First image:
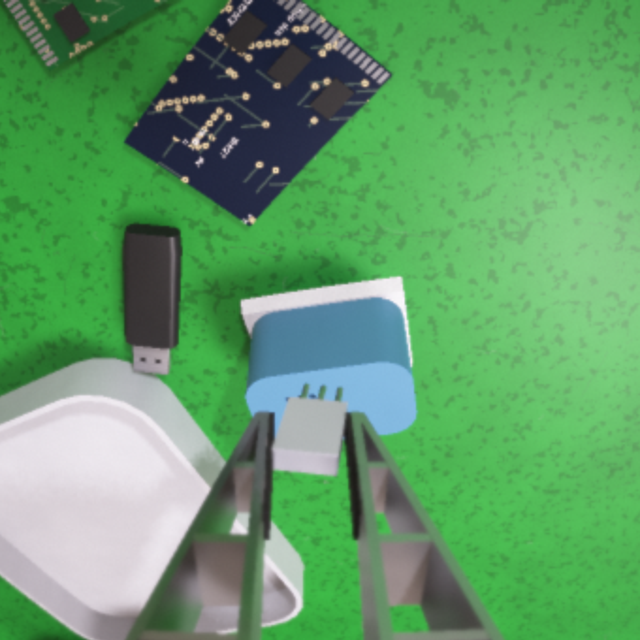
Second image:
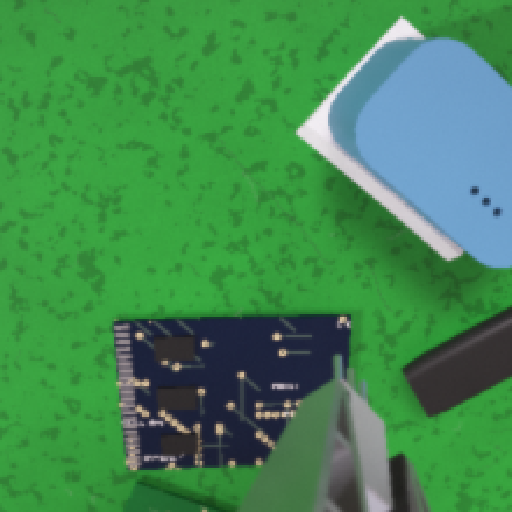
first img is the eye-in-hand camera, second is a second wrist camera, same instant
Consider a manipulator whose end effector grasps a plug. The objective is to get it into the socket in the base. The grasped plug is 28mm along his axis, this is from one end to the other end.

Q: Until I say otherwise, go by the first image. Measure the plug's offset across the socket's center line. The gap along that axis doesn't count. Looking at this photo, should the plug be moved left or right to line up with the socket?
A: It should be moved left.
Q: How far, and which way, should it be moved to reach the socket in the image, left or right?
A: 5.6 mm left
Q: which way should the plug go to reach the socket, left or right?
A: left
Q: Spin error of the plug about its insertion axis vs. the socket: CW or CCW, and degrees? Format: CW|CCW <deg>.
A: CW 12
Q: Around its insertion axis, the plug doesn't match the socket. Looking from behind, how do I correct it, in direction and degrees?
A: Counter-clockwise by 12°
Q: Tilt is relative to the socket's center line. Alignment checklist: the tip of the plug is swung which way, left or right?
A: right
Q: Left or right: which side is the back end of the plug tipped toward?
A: Left
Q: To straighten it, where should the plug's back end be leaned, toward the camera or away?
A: It should be leaned away from the camera.
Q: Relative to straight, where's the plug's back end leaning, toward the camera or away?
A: It's leaning toward the camera.
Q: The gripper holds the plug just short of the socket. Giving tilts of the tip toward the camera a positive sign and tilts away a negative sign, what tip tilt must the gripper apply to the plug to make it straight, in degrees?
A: +18°
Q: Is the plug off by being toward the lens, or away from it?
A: Toward the lens, 41.3 mm.
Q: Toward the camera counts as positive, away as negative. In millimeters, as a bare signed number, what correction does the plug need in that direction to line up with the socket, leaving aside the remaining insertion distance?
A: -41.3
